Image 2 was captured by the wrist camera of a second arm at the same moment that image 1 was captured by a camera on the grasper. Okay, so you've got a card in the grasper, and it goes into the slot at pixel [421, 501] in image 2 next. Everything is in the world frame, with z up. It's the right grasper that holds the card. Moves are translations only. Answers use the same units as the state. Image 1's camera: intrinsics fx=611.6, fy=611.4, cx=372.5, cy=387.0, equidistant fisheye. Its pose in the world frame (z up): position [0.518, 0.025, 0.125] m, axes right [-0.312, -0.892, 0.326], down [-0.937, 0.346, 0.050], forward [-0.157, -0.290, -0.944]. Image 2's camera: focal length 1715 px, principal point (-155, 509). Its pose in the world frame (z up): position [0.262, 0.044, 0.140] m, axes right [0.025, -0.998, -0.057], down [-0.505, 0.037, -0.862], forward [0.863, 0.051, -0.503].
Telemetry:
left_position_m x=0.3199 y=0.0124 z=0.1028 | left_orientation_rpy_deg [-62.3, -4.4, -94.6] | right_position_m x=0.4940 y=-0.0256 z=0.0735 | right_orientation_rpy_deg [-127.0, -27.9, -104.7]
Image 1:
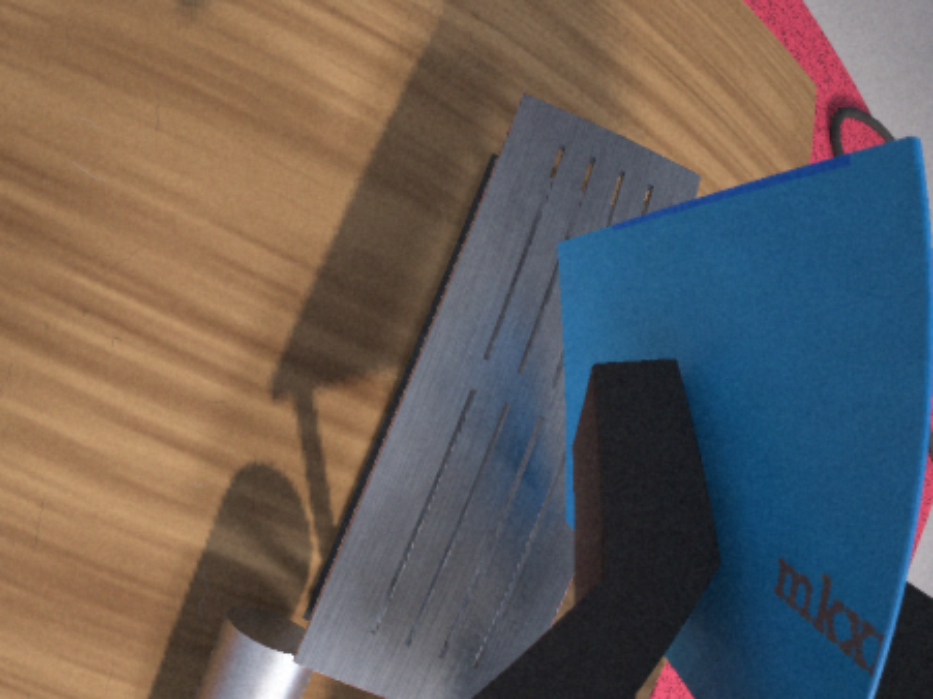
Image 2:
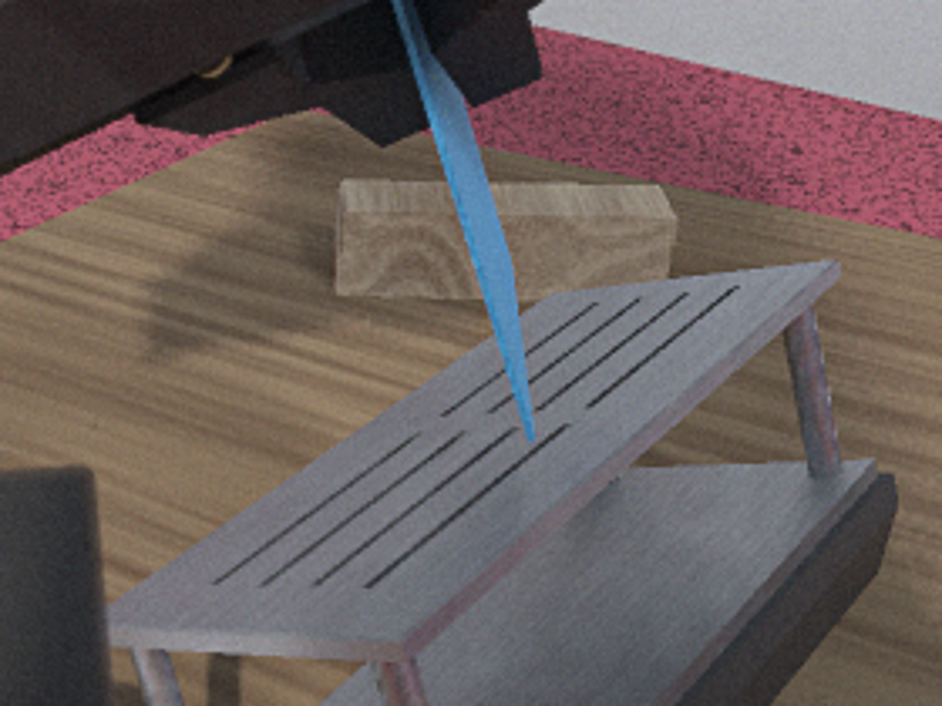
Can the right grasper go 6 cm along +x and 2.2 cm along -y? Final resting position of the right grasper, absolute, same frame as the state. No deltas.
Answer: x=0.5540 y=-0.0476 z=0.0735
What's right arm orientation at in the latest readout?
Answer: [-127.0, -27.9, -104.7]
